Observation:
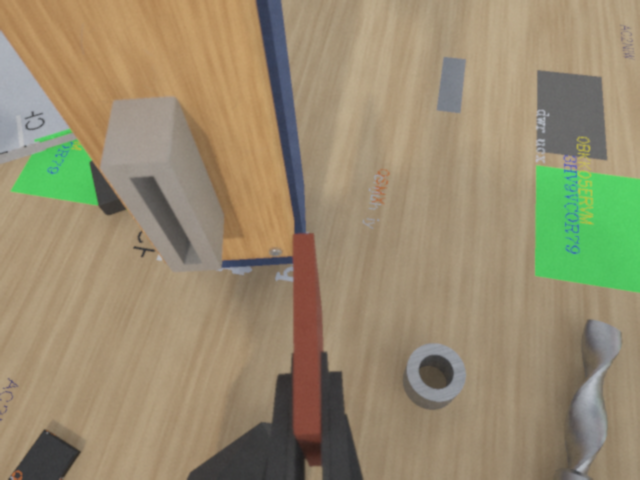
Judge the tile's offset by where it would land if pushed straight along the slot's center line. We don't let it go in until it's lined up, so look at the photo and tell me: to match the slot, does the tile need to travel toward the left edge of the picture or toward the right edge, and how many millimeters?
Toward the left edge, 30.6 mm

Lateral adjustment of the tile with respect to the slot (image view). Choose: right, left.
Left

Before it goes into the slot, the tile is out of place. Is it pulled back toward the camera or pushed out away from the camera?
Pushed out

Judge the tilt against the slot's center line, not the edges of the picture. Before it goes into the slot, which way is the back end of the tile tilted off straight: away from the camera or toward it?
The back end is tilted 2.4° toward the camera.
